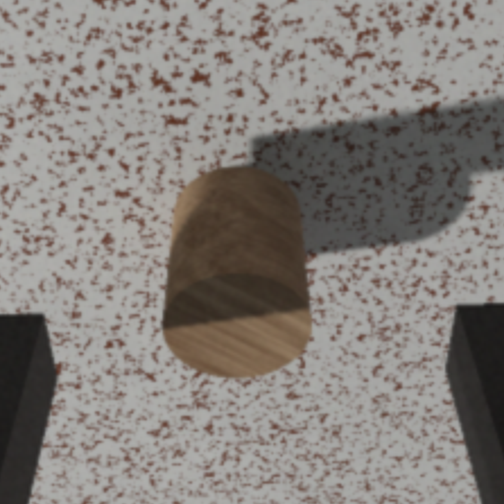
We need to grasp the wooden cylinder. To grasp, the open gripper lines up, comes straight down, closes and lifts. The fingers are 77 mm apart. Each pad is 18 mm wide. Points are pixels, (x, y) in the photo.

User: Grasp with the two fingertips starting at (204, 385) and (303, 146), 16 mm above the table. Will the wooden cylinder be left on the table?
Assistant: No.
